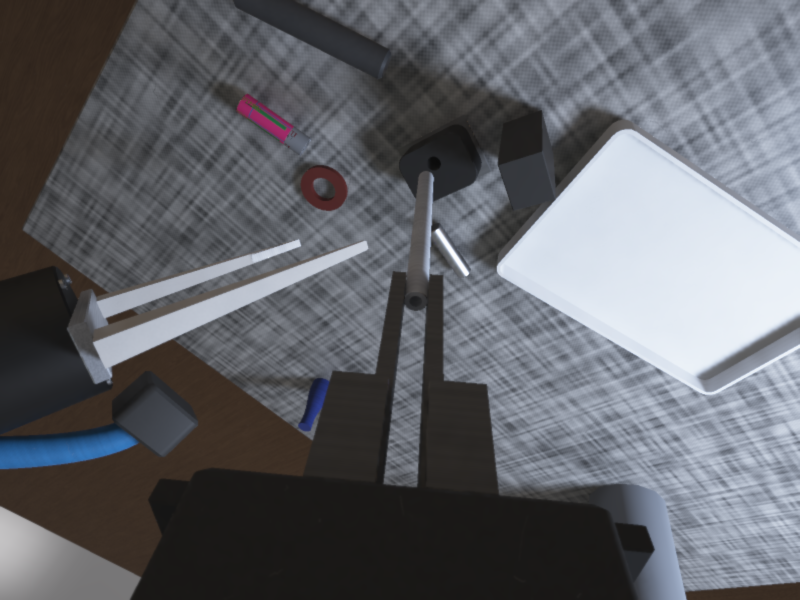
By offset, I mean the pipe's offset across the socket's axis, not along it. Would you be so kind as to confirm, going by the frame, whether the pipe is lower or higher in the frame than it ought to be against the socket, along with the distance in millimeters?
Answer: Lower, 1.4 mm
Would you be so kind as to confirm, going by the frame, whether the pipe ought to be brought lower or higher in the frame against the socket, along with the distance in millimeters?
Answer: Higher, 1.4 mm
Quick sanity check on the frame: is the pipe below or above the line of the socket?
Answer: Below
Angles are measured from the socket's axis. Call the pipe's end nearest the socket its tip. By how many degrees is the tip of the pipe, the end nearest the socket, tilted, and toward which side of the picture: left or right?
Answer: 12° to the left
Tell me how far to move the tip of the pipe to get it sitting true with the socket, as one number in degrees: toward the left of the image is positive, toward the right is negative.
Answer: -12°
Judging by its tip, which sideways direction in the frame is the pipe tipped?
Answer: Left
